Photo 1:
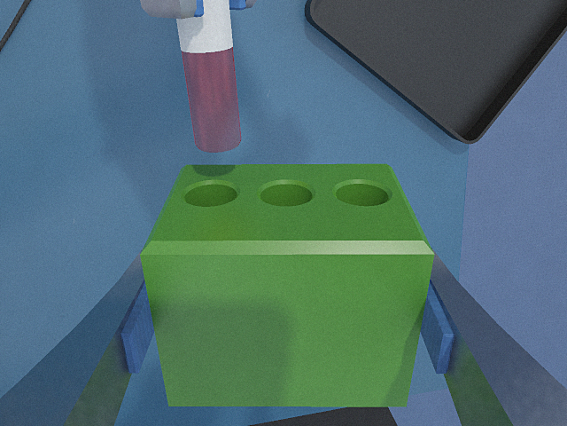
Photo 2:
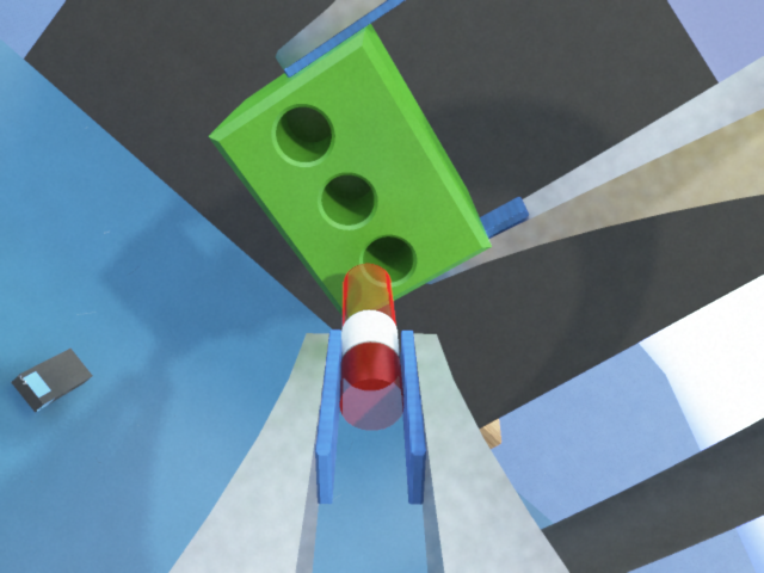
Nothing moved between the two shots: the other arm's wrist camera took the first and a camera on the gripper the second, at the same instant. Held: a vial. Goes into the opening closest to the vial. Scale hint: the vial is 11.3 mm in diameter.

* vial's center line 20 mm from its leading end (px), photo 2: (369, 327)
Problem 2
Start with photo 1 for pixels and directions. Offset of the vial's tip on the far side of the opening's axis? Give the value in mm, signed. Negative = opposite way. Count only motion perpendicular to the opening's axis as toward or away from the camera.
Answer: +4
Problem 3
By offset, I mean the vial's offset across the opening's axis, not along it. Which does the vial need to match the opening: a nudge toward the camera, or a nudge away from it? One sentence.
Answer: It needs a nudge toward the camera.
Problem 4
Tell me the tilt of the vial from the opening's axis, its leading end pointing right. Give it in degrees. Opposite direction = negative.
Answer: +2
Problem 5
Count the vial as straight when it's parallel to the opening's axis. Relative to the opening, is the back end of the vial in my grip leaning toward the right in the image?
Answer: No
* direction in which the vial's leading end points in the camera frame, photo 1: [0.05, 0.87, 0.50]
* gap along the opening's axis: 11 mm
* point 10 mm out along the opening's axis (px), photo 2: (389, 278)
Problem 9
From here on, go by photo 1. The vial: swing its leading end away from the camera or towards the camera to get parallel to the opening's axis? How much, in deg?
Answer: 0 deg
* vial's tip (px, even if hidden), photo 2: (367, 282)
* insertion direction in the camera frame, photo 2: [0.00, -0.45, 0.89]
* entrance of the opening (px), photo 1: (210, 192)
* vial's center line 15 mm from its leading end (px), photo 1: (211, 82)
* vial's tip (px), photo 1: (218, 144)
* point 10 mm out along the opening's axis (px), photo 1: (207, 154)
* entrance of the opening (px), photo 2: (388, 261)
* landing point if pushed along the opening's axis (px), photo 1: (221, 183)
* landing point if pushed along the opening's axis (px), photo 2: (367, 264)
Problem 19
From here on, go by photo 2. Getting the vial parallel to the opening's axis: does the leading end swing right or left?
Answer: right
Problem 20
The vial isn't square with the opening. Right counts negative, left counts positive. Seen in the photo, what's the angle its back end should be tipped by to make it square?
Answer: 2°
